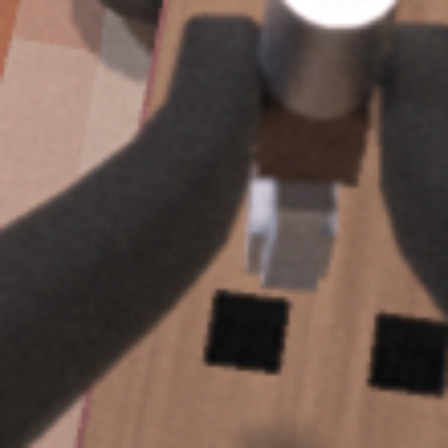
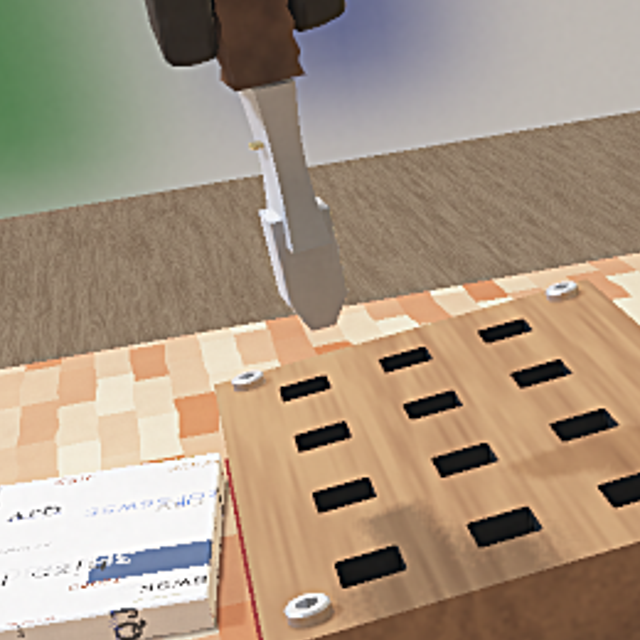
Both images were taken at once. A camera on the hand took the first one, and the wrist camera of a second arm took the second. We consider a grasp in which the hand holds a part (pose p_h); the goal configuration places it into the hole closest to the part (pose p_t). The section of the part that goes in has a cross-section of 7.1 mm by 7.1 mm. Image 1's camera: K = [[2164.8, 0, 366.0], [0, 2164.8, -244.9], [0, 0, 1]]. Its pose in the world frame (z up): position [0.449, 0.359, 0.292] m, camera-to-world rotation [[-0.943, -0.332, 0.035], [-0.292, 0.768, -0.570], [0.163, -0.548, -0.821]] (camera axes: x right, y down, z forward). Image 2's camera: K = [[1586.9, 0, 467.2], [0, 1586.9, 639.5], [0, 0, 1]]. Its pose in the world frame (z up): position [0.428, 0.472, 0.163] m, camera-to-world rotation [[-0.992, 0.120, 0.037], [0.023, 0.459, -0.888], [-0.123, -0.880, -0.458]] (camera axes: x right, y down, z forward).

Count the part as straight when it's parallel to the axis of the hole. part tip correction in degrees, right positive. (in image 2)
2
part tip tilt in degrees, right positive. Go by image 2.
-2
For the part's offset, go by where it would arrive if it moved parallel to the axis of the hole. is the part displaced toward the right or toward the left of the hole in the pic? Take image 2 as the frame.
toward the right
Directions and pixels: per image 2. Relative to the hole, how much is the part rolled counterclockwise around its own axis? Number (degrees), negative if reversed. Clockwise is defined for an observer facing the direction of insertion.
5
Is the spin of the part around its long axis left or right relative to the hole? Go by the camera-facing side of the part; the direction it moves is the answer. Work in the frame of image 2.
right
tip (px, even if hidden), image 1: (284, 252)
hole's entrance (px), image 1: (247, 331)
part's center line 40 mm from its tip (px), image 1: (320, 60)
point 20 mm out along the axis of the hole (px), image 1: (251, 253)
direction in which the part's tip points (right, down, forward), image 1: [-0.10, 0.54, 0.84]
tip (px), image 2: (321, 325)
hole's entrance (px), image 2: (343, 494)
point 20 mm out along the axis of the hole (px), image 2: (300, 344)
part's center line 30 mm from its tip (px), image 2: (259, 65)
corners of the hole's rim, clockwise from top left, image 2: (311, 492), (368, 476), (377, 497), (318, 514)
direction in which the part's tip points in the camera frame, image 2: [0.18, 0.86, 0.49]
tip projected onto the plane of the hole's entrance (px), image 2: (366, 488)
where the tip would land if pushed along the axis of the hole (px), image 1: (277, 337)
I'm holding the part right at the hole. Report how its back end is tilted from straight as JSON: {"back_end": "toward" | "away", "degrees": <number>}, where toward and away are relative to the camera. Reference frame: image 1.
{"back_end": "toward", "degrees": 2}
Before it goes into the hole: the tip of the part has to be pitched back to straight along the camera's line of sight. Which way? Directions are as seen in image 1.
Toward the lens
